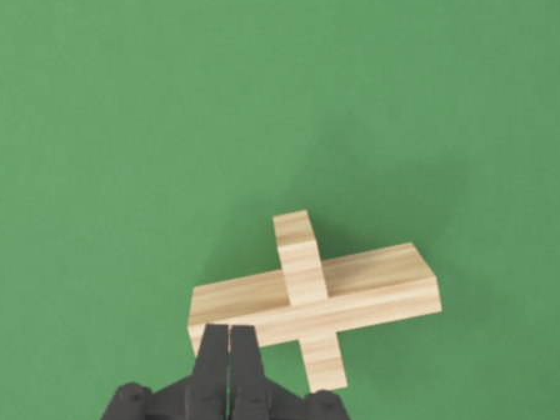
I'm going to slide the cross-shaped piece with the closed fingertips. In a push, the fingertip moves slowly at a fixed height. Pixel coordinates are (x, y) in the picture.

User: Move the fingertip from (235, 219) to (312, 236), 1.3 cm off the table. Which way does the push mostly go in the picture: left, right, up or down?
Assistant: right

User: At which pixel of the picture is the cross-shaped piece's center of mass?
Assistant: (308, 298)

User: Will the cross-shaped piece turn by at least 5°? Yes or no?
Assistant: Yes
